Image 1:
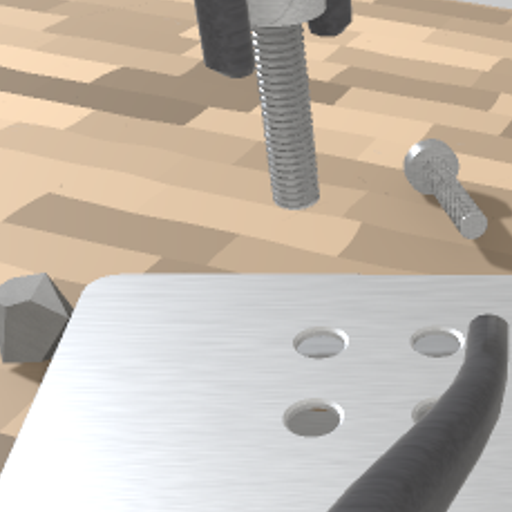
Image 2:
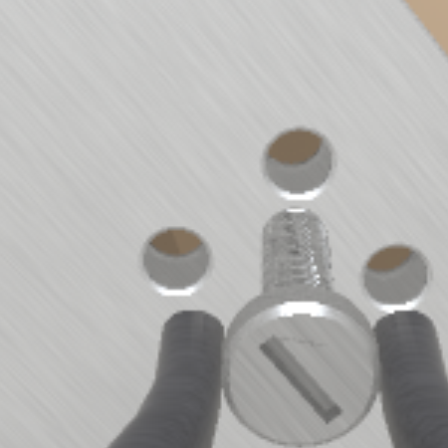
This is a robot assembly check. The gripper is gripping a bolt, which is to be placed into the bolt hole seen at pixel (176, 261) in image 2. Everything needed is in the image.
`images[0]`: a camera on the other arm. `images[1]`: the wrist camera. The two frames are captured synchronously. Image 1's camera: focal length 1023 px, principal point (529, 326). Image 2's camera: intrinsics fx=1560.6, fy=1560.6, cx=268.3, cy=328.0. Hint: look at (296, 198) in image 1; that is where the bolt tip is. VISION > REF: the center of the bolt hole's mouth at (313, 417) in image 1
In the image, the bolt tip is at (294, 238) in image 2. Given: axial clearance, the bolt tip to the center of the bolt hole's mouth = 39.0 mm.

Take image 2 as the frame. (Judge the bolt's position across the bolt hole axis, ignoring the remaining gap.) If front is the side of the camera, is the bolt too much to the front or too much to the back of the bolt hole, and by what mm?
Too much to the front, 16.9 mm.
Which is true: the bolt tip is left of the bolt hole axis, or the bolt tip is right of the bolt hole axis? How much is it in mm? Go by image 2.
19.0 mm right
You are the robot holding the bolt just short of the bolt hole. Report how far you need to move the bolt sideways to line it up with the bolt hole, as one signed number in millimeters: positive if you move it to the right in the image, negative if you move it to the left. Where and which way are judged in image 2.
-19.0 mm
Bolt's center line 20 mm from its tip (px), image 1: (286, 112)
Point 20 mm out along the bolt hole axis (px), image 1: (308, 341)
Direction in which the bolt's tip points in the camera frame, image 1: [-0.04, 0.79, 0.61]
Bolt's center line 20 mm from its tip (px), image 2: (297, 290)
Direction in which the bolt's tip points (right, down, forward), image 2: [0.00, -0.40, 0.92]
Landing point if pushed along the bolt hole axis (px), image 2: (278, 158)
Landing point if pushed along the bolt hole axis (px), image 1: (306, 347)
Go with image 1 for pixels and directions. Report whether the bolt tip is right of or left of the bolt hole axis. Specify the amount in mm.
0.4 mm left
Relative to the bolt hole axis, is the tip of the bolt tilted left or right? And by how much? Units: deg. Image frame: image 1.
2.3° right
